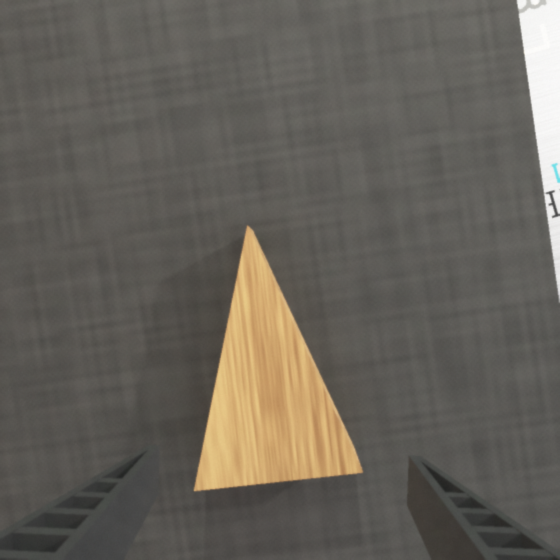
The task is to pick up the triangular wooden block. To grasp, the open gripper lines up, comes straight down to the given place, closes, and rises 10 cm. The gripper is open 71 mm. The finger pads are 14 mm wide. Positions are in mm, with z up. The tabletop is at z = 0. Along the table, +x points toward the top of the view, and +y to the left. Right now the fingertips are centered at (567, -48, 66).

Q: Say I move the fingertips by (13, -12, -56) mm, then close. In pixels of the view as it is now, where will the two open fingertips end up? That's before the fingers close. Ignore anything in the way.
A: (226, 380) and (403, 387)

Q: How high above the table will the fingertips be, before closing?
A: 10 mm

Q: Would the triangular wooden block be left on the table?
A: Yes.
